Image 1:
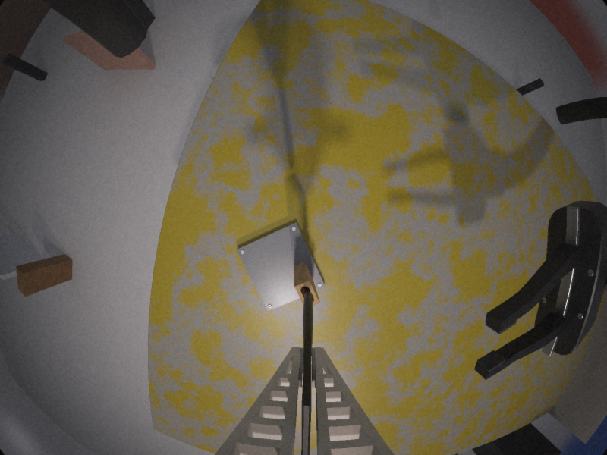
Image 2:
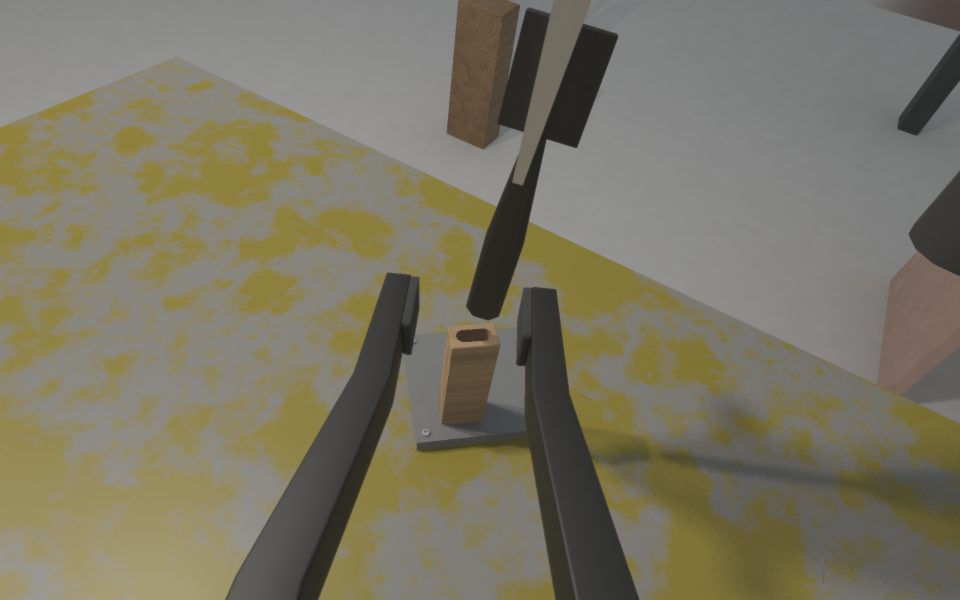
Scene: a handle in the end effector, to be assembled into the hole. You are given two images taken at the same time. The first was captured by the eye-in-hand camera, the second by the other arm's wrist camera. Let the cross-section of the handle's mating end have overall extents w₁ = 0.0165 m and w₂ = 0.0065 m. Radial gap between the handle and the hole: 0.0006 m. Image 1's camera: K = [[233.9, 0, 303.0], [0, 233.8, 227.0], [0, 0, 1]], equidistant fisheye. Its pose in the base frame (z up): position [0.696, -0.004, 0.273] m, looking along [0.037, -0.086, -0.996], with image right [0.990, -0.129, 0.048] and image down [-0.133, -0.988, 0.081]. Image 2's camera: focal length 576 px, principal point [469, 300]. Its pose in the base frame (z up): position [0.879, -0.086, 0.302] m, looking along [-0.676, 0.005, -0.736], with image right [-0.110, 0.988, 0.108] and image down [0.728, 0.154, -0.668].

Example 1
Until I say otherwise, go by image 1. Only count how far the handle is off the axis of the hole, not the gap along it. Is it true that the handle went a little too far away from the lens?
No

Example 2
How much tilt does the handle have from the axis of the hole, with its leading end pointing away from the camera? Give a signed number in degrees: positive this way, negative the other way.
5

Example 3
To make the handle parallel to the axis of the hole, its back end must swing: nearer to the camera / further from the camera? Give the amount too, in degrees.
5° further

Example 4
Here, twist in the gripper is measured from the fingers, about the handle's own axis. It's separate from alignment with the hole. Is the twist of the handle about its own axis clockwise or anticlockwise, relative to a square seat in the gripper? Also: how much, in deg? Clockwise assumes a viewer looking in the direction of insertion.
0°

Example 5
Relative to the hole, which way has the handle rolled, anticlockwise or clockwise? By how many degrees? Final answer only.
25° clockwise
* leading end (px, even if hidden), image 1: [308, 300]
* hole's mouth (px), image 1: [307, 295]
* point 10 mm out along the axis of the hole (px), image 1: [308, 299]
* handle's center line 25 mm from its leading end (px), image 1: [308, 310]
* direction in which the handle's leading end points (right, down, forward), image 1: [0.02, 0.00, 1.00]
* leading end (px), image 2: [481, 315]
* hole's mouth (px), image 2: [473, 335]
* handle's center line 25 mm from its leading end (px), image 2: [492, 277]
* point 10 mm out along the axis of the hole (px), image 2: [476, 322]
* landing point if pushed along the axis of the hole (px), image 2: [477, 335]
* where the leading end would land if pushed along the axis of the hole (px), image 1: [307, 293]

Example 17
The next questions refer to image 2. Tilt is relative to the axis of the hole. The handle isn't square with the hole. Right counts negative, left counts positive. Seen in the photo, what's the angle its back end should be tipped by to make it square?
5°

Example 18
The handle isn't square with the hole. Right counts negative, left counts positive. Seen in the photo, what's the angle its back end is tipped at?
-5°
